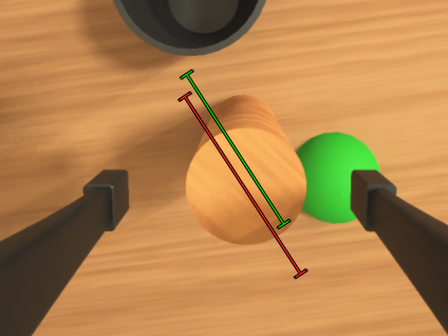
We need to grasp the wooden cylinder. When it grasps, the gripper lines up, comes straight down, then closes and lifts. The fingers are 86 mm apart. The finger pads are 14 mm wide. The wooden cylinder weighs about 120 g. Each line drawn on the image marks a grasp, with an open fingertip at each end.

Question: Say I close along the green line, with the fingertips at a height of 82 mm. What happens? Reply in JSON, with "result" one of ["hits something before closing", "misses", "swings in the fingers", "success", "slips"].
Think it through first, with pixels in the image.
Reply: Open fingertips: (186, 74) and (283, 224)
Way in: clear.
The fingers overlap it by 37 mm from their tips.
Width at the pads: 46 mm
Once gripped, the pads press on it head-on.
Weight: about 120 g
Center of mass: (244, 148), 1 mm horizontally from the middle of where it's gripped
The pads can hold that.
Answer: {"result": "success"}
